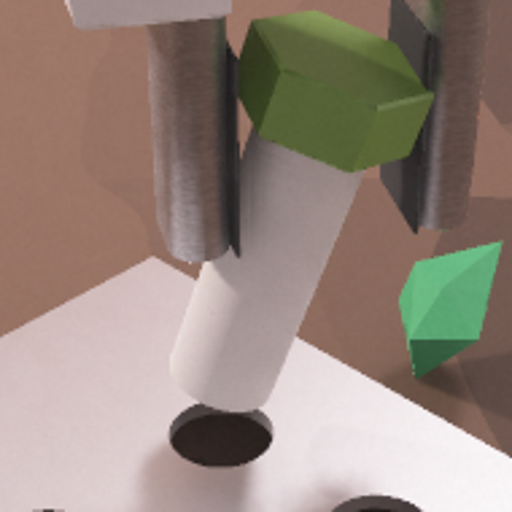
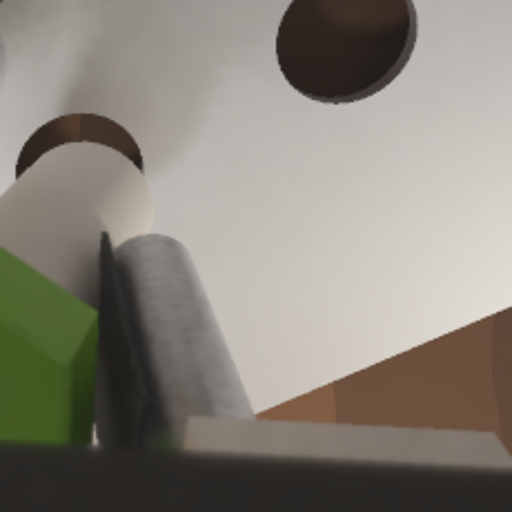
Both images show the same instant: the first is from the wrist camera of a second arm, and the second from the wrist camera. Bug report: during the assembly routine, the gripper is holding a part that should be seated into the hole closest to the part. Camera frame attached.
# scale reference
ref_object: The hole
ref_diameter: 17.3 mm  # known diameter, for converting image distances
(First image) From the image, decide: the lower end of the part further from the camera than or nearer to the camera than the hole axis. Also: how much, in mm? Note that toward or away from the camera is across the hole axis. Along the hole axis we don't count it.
0.0 mm
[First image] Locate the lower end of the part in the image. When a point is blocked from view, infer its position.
(220, 376)
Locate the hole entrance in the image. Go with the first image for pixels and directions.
(221, 432)
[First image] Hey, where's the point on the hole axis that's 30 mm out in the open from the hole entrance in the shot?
(217, 279)
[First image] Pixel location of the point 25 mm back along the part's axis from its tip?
(270, 247)
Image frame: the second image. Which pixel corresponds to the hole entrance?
(79, 174)
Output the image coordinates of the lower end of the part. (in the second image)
(85, 207)
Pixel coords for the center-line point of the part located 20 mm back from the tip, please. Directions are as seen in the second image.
(44, 261)
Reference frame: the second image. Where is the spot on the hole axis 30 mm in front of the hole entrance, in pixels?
(99, 272)
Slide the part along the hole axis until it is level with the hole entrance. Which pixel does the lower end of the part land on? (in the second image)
(78, 174)
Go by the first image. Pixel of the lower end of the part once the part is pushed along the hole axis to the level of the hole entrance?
(222, 432)
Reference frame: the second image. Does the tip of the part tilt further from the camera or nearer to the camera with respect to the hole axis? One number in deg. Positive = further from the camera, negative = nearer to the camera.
+9
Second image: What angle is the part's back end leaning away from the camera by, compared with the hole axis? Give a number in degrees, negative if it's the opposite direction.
-9
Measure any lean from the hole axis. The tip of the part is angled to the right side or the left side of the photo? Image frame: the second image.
It is angled to the right side.
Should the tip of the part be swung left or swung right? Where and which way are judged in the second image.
It should be swung left.
